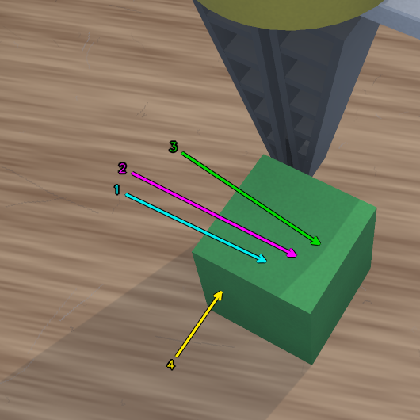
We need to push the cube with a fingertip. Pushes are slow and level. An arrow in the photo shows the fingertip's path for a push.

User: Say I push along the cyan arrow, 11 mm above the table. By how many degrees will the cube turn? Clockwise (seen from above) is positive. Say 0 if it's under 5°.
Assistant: 0
